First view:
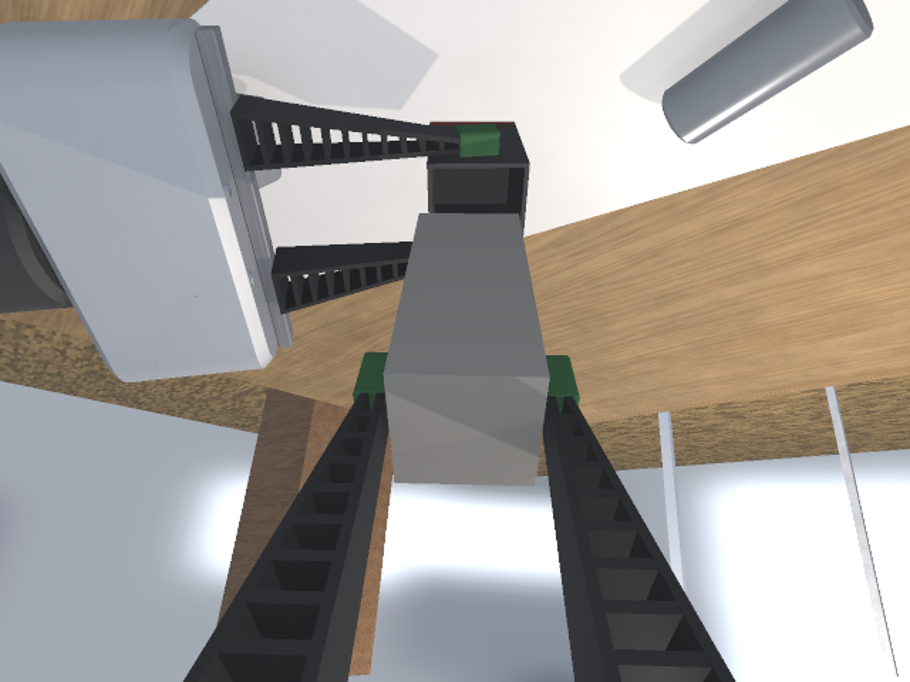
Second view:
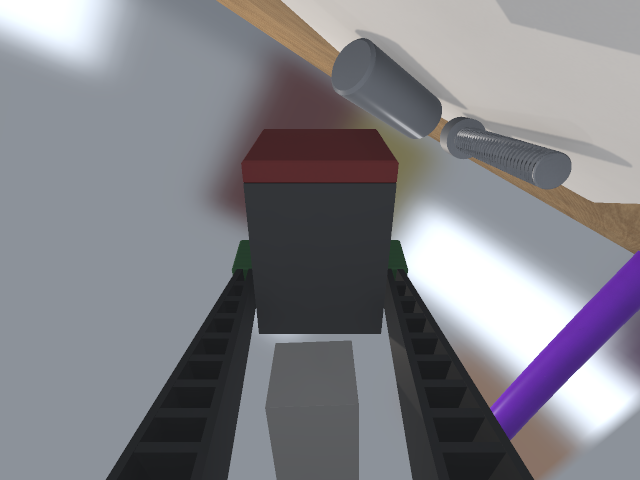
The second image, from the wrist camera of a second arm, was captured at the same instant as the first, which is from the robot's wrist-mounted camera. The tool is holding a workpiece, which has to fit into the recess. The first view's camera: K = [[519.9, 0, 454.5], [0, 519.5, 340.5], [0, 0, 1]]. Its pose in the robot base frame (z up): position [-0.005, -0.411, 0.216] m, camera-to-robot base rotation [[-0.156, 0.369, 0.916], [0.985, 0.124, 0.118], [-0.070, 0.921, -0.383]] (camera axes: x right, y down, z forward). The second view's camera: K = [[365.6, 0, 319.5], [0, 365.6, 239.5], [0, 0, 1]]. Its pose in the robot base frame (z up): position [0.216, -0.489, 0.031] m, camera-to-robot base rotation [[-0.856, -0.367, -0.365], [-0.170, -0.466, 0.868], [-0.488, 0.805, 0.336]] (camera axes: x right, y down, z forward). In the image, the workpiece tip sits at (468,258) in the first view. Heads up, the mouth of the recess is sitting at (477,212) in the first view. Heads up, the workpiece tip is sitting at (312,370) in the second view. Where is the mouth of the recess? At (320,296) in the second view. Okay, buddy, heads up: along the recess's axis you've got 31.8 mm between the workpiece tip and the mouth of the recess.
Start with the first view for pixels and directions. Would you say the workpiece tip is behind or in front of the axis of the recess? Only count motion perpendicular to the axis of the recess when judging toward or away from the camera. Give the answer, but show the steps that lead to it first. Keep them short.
The first view: tip at (468,258), recess at (477,212)
The second view: tip at (312,370), recess at (320,296)
Let g be the gap along the axis, d the offset away from the first view's camera, and s the offset to the right in the first view
s ≈ -4.9 mm
In the first view it looks 15.1 mm out along the axis: 0.41 g + 0.91 d + 0.03 s = 15.1
In the second view it looks 28.2 mm out along the axis: 0.8 g - 0.07 d - 0.6 s = 28.2
Solving: g = 31.8 mm, d = 2.4 mm
Final answer: Behind
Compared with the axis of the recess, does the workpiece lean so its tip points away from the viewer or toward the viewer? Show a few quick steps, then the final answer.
If it were straight, the workpiece would be seen about 29° from end-on
It's seen about 26° from end-on
Its tail end leans 29 - 26 = 3° toward the viewer, so its tip points away from the viewer
Final answer: Away
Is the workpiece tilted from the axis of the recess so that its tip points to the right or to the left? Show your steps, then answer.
Tip at (468,258)
50 mm back along its center line: (466,342)
If it were straight, that would be at (474,349)
The difference has a component of 7.3 px to the left
At about 3.73 px/mm, that's 7.3 / 3.73 = 2.0 mm
Its tail end leans asin(2.0 / 50) = 2° that way, so its tip points to the right
Final answer: Right
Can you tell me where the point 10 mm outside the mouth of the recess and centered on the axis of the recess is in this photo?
(478,223)
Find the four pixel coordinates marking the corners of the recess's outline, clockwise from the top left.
(431,168), (525,167), (518,251), (433,252)
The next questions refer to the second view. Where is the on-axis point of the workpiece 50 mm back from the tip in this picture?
(319,454)
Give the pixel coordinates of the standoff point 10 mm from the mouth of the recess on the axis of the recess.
(320,318)
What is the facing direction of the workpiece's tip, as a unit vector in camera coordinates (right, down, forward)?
[-0.05, -0.90, -0.43]
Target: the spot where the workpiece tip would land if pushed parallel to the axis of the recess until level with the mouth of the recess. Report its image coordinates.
(311,305)
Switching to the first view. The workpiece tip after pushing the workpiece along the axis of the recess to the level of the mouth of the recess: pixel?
(465,218)
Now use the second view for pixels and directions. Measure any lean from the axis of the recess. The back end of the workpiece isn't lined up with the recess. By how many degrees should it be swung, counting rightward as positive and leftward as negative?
-3°
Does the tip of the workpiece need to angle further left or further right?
Further right
